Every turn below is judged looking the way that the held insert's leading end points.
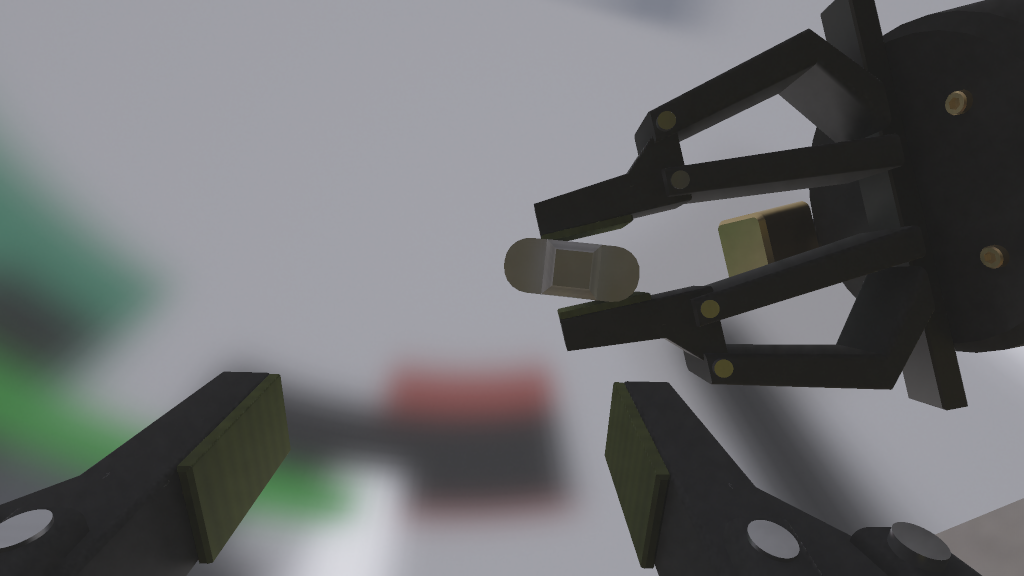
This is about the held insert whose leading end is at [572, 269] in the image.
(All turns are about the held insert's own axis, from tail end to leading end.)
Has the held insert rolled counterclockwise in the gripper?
Yes
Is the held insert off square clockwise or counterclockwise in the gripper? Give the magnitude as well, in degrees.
19 degrees counterclockwise
